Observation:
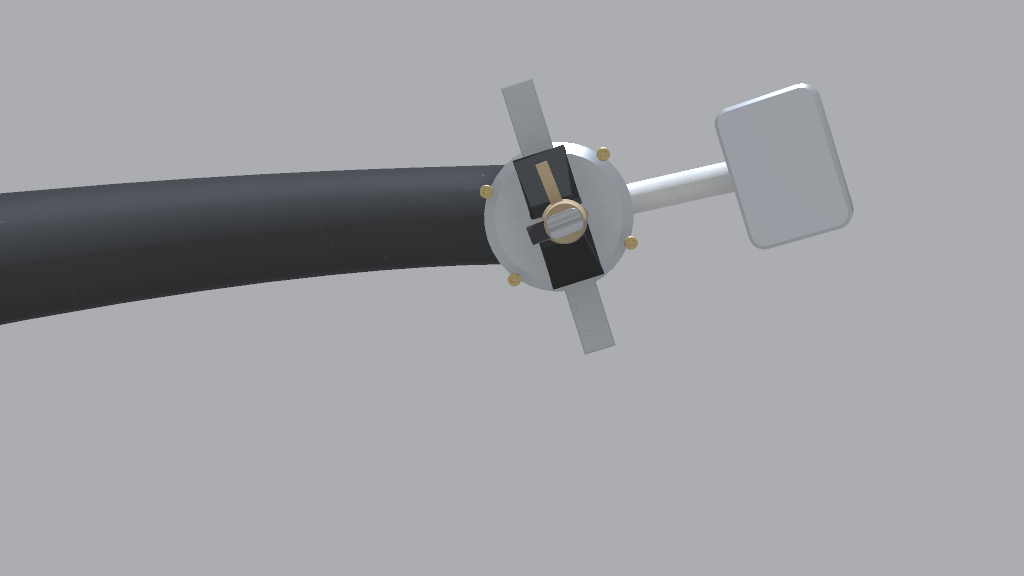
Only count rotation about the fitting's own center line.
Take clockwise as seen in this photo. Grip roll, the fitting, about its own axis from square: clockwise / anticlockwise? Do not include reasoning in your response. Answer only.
Anticlockwise
